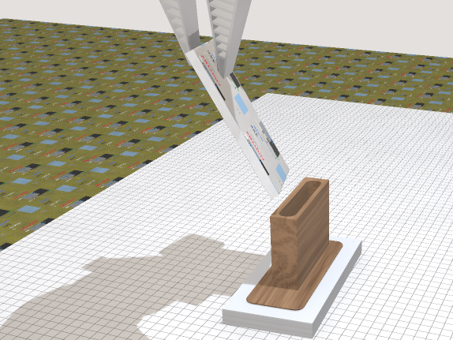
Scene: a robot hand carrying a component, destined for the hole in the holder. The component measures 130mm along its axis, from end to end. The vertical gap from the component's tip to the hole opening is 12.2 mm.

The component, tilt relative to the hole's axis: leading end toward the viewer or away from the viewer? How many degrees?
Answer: Toward, 9°
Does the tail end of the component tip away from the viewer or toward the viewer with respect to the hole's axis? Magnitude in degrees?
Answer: Away, 9°
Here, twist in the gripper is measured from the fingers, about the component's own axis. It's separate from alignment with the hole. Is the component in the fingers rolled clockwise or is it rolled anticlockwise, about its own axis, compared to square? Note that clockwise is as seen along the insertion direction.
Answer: Anticlockwise
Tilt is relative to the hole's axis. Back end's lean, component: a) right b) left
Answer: b
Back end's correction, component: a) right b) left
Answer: a
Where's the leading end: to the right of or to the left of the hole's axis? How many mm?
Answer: Left, 17.0 mm
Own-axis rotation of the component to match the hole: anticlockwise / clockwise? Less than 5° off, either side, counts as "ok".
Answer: Clockwise
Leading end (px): (280, 183)
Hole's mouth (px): (301, 197)
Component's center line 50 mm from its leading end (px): (250, 132)
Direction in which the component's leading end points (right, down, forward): [0.47, 0.83, 0.28]
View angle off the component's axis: 79°
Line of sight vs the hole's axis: 67°
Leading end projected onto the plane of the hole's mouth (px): (281, 196)
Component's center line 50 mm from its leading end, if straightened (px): (279, 127)
